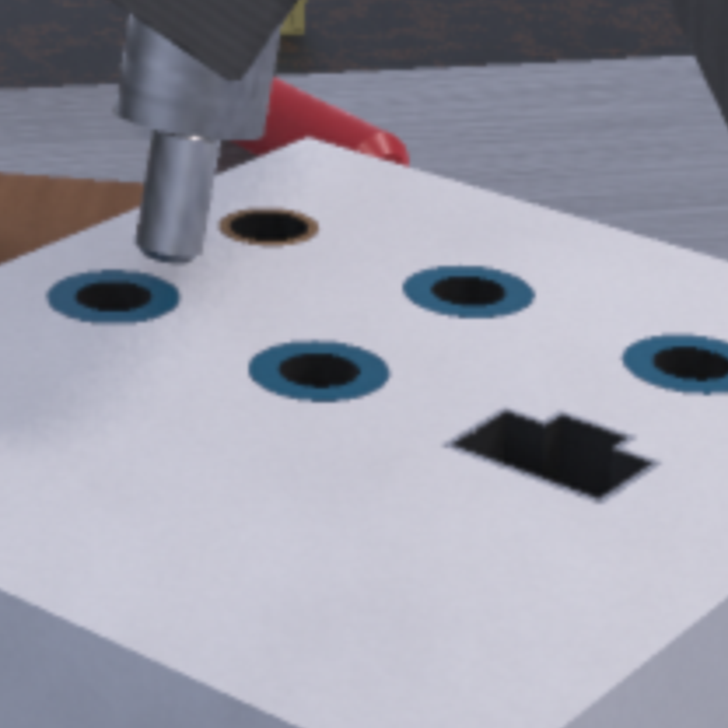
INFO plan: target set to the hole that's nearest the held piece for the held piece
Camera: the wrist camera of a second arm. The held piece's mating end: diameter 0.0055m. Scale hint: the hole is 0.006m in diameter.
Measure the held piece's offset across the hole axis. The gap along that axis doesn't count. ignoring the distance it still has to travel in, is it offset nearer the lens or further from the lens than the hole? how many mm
further from the lens, 4.7 mm
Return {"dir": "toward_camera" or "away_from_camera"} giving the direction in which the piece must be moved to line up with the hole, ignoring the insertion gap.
{"dir": "toward_camera"}
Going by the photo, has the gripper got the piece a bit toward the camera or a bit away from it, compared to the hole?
A bit away from the camera, 4.7 mm.
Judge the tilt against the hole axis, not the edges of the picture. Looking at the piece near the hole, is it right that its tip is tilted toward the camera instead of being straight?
Yes
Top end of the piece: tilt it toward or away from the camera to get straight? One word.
toward
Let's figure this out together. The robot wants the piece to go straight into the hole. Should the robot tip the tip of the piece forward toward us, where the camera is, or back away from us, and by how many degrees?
Back away from us, 9.7 degrees.
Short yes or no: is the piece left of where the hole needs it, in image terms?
No
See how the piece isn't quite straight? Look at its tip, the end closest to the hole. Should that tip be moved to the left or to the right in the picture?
Right
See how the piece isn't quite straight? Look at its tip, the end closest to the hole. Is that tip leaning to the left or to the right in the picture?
Left
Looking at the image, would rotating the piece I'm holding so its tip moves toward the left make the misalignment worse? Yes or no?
Yes
